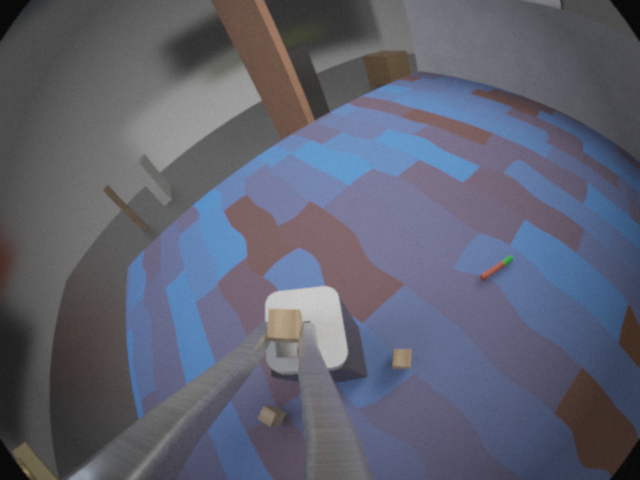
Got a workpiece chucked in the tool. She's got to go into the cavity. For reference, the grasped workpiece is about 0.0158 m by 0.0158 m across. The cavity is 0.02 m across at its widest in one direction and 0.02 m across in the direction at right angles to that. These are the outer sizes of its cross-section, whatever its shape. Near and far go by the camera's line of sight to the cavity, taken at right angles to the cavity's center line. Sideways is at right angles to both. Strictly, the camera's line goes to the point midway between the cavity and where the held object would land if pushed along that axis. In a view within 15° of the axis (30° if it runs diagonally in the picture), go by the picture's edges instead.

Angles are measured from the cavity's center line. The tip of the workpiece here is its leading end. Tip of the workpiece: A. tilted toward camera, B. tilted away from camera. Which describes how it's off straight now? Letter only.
B

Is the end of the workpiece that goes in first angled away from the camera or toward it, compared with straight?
away

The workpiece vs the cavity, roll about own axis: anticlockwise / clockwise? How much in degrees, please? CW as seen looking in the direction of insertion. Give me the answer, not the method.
Clockwise, 6.6°

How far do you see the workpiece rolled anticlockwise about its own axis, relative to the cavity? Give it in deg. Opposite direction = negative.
-6.6

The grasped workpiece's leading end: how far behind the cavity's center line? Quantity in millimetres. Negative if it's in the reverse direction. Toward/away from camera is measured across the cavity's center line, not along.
6.2
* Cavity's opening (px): (293, 339)
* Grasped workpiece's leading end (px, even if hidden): (288, 329)
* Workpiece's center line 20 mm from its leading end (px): (283, 324)
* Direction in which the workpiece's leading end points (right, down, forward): [0.00, 0.49, 0.87]
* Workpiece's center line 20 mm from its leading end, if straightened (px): (281, 317)
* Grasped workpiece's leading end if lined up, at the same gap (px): (293, 338)
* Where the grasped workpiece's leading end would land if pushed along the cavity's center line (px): (289, 330)
